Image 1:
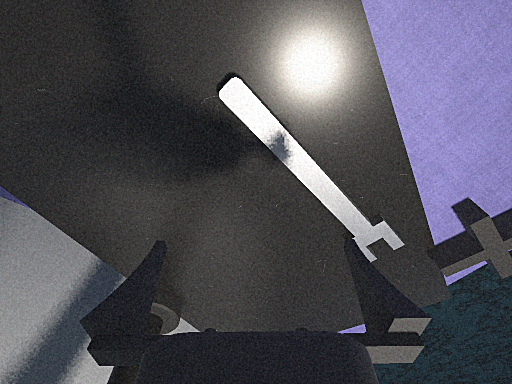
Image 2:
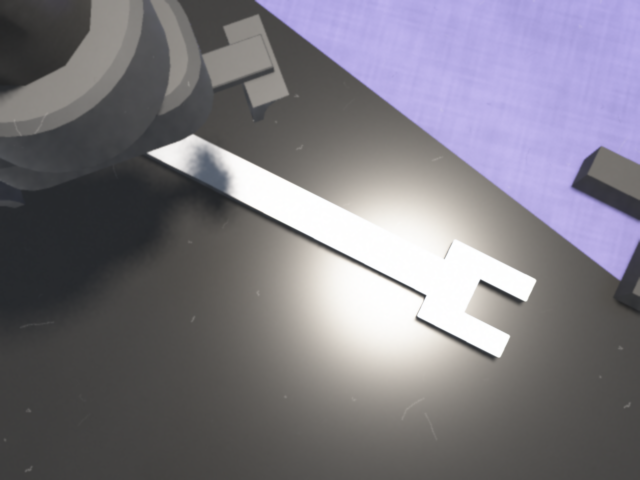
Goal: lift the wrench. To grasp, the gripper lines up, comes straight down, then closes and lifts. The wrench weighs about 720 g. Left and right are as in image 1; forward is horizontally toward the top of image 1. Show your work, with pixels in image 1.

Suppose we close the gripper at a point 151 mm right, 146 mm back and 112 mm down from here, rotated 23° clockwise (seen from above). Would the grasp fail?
Open fingertips: (337, 249) and (407, 272)
Their height above the table: 10 mm
Way in: clear.
The fingers overlap it by 4 mm from their tips.
They only catch its edge, so the first finger pushes it aside.
Answer: Yes
